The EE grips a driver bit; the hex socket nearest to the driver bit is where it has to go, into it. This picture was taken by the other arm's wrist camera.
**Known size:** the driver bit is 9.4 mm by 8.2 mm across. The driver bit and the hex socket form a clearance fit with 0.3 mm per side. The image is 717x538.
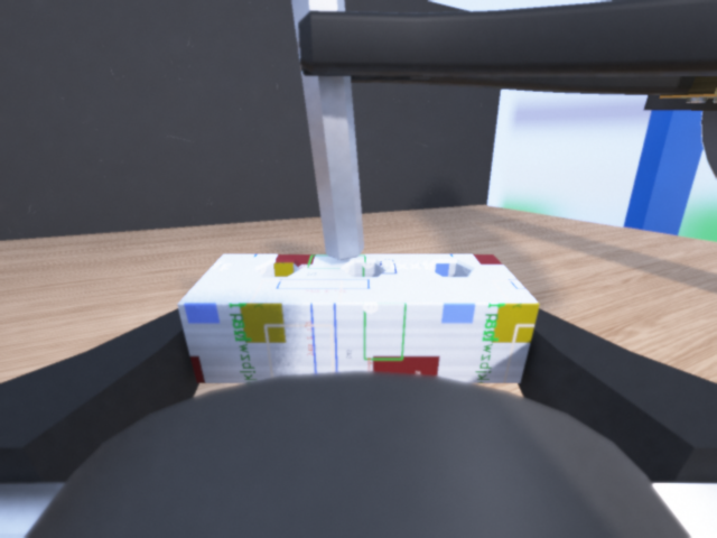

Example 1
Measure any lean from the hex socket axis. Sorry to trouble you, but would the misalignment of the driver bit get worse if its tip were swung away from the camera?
Yes
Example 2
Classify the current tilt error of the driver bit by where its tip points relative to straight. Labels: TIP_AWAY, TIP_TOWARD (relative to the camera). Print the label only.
TIP_AWAY
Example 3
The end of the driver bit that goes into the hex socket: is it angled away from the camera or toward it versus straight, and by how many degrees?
Away from the camera, 1.7°
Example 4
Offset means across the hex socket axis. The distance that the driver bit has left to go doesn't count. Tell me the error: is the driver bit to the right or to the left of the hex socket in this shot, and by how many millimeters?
To the left, 4.5 millimeters
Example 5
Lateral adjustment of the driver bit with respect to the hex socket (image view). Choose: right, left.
Right
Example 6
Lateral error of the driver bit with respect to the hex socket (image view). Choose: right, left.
Left
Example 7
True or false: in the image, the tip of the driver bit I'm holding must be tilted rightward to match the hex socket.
False
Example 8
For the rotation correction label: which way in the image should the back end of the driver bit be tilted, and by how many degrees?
Right, 4.8°
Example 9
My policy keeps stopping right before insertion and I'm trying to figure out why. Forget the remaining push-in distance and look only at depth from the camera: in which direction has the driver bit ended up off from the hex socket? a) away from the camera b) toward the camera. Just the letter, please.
a
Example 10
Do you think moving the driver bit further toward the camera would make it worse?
No
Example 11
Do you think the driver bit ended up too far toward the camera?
No
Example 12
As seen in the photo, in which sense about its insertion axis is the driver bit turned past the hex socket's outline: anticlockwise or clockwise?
anticlockwise
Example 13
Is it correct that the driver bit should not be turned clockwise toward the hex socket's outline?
No
